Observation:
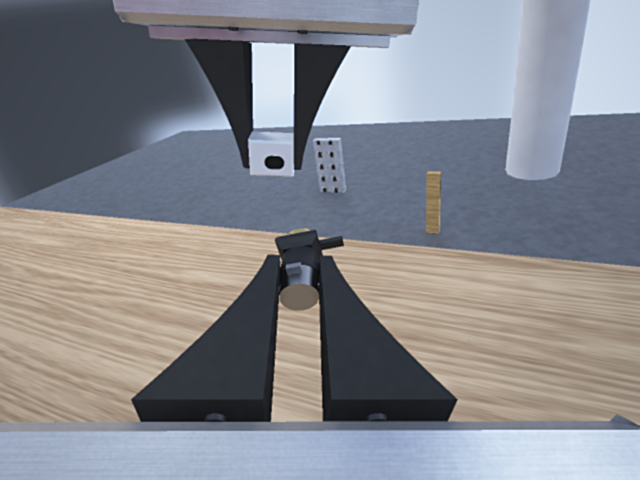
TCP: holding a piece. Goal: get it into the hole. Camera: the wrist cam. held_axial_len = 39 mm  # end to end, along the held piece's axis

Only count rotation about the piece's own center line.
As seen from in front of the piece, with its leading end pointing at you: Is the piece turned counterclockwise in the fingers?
no
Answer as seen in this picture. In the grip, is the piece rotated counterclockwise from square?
yes
